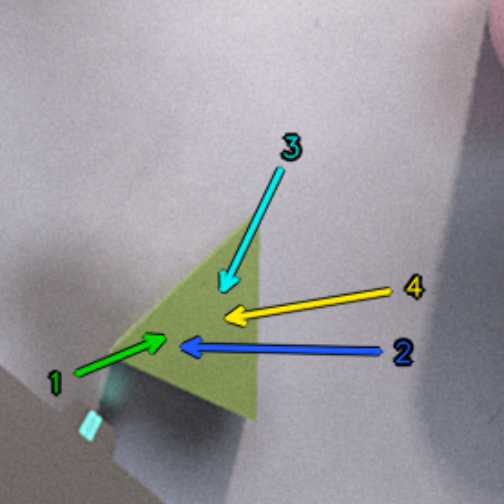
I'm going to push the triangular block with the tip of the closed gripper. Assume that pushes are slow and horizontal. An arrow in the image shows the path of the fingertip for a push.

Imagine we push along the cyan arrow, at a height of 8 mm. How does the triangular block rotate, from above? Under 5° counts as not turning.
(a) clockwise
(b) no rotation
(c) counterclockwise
b
